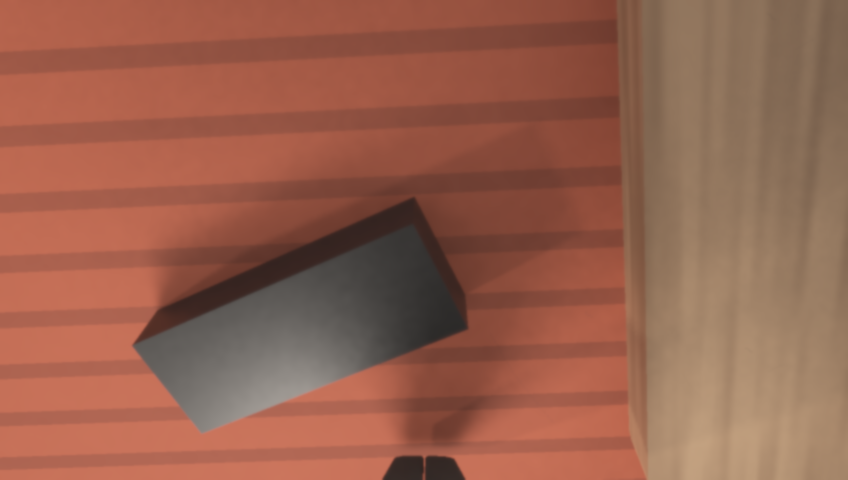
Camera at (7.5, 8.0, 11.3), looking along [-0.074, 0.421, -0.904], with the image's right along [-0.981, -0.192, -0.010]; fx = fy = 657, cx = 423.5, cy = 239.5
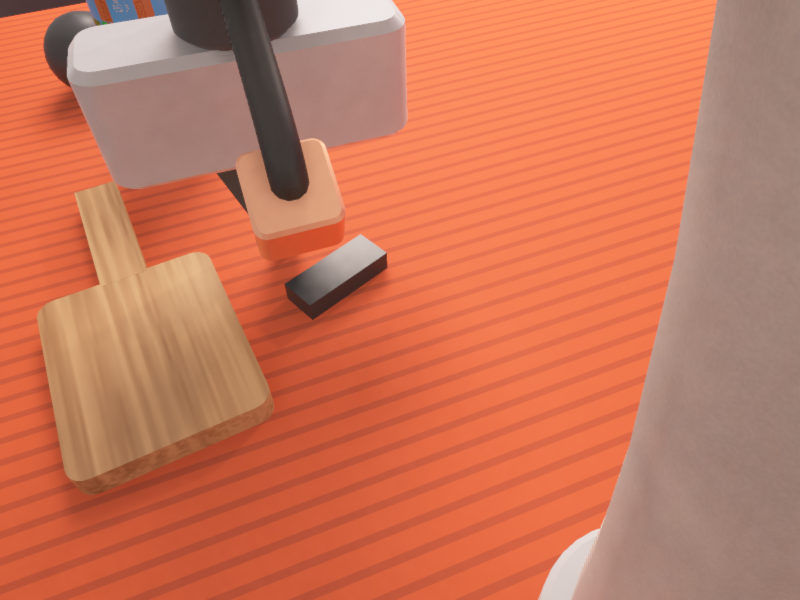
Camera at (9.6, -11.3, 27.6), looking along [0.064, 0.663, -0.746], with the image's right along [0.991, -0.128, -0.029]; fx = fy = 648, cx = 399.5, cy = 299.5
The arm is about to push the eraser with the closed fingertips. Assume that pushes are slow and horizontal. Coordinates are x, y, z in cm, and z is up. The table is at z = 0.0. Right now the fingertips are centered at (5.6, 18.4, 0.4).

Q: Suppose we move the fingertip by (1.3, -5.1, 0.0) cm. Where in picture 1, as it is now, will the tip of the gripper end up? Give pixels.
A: (410, 248)

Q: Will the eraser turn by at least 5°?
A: Yes
